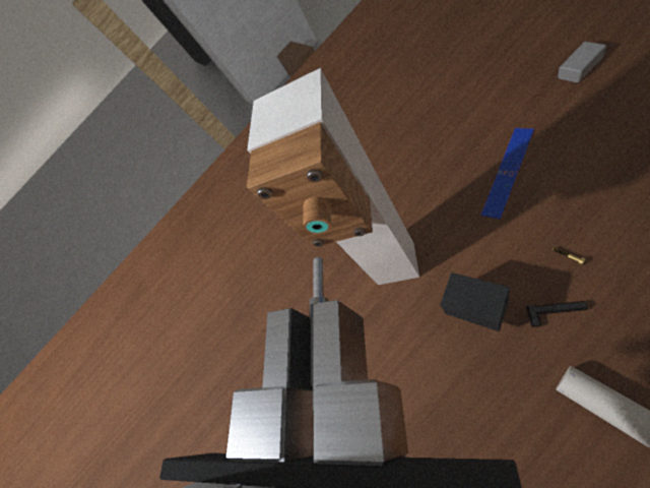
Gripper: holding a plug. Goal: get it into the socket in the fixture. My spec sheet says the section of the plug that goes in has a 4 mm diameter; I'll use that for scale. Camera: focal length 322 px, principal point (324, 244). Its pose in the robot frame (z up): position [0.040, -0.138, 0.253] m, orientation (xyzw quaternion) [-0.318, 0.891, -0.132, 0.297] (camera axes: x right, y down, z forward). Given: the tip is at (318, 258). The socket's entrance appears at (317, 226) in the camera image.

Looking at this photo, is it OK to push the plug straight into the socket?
Yes. It's lined up and straight, so push it straight in.
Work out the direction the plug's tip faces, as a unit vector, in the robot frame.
[0.74, -0.68, 0.00]
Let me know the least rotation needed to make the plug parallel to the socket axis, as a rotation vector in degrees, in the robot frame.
[0, 0, 0]
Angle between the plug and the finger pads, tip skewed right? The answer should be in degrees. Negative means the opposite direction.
0
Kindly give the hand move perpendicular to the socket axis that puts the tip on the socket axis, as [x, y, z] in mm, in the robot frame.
[0.1, 0.2, 0.2]
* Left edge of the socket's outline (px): (311, 226)
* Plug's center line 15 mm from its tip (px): (318, 292)
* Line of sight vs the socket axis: 58°
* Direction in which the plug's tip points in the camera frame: [-0.02, -0.88, 0.48]
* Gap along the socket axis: 15 mm
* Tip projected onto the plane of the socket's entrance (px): (317, 226)
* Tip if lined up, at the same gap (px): (317, 258)
